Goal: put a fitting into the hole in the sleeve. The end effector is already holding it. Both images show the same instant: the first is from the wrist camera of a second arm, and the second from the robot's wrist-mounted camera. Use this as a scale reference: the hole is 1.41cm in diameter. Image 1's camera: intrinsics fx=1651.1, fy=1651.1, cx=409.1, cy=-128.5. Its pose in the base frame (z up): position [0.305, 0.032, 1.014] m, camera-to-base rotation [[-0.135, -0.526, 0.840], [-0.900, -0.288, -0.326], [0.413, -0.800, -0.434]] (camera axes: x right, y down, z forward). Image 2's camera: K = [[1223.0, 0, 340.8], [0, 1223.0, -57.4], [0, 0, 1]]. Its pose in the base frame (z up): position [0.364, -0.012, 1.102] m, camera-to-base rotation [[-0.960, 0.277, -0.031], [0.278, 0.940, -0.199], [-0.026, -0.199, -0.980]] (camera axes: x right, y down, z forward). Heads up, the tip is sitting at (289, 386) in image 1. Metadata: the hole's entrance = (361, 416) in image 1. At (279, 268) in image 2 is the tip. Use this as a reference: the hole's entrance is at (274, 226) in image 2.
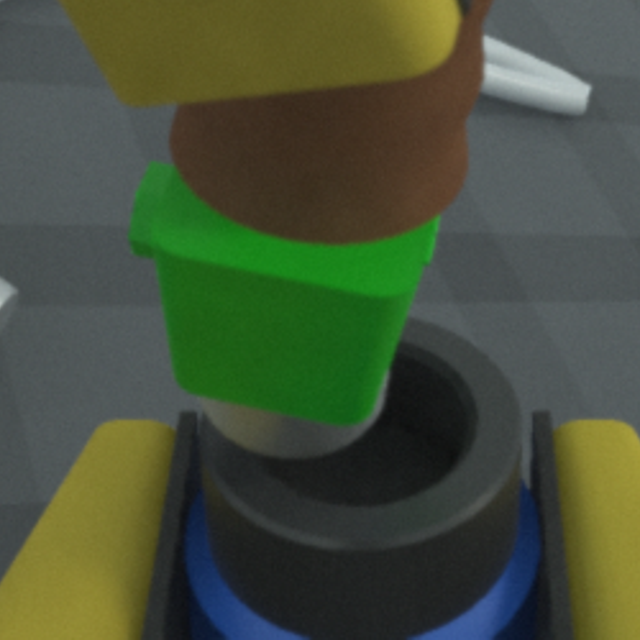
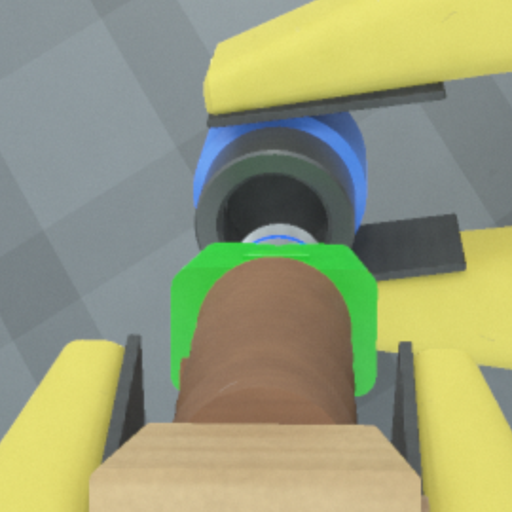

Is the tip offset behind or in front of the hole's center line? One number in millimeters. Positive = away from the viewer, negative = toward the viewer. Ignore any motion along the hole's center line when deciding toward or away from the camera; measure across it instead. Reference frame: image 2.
4
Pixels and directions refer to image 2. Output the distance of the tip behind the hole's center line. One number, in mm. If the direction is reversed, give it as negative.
4
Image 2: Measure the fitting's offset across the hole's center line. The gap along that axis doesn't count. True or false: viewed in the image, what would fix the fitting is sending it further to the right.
False
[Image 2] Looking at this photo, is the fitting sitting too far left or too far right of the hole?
It's sitting too far right.
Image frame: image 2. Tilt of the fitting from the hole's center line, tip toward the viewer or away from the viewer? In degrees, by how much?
Away, 8 degrees
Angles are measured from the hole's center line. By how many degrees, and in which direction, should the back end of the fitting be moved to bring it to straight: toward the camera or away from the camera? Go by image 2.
8°, away from the camera
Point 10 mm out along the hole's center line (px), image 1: (359, 296)
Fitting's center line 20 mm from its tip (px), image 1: (320, 143)
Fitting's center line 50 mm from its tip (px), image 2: (261, 470)
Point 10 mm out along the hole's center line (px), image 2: (268, 263)
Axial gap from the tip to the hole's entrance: 3 mm
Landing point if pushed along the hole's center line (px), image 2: (281, 258)
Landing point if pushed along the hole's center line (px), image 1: (291, 418)
